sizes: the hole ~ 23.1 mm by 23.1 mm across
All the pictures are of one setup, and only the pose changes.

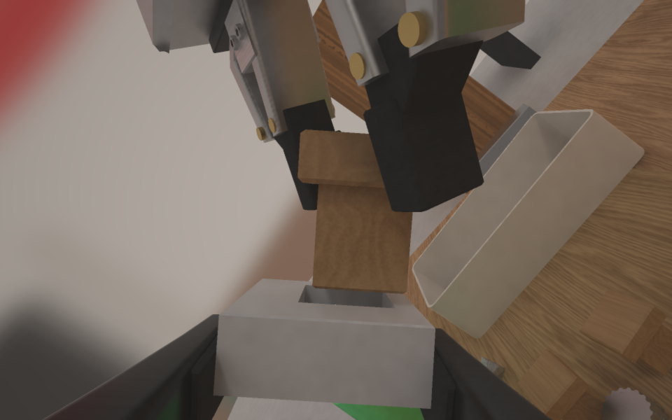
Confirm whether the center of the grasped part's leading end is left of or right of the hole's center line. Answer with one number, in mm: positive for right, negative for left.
3
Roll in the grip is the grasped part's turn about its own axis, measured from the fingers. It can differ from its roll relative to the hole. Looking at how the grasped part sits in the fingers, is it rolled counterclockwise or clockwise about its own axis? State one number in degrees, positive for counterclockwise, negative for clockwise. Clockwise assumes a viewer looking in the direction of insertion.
-26
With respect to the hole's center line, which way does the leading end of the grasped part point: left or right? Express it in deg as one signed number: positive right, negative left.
0
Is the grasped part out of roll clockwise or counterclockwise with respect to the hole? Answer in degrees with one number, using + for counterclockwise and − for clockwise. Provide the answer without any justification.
0
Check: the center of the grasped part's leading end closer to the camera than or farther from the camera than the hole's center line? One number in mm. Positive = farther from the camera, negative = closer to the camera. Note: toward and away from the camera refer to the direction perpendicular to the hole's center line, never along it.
0
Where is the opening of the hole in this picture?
[345, 295]
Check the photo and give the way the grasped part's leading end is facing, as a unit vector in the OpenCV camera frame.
[-0.07, 1.00, 0.06]
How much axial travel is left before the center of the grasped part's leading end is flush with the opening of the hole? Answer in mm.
4 mm

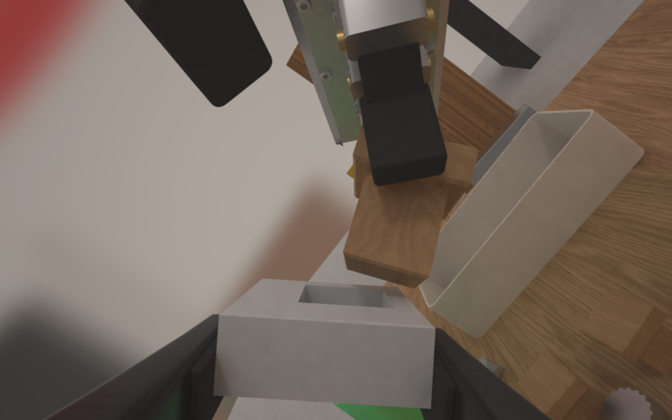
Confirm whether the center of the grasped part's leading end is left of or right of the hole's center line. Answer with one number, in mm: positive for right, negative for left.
10
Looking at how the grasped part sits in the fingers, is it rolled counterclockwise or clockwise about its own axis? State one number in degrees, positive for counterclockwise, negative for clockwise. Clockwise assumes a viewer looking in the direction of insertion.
8
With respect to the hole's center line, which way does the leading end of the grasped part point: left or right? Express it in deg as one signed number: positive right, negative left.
-12
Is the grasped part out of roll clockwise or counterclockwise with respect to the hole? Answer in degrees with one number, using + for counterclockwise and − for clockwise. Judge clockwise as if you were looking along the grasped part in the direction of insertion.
-7
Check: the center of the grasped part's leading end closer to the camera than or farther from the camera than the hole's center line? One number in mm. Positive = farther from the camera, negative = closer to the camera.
6
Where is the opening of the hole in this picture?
[345, 295]
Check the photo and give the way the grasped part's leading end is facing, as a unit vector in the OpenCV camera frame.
[-0.29, 0.91, -0.29]
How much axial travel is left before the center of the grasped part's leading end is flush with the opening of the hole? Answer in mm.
6 mm
